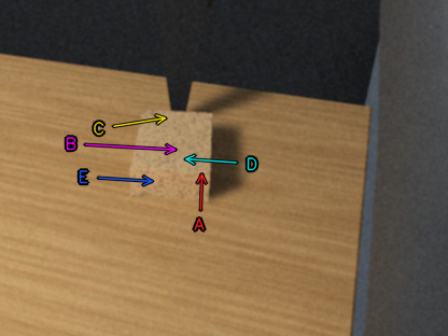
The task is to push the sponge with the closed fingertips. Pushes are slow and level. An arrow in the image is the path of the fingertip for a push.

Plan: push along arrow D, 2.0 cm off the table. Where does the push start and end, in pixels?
From (236, 162) to (185, 159)

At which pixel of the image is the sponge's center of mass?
(173, 152)

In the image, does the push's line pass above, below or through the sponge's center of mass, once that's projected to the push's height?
Below it

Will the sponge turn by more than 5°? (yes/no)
yes
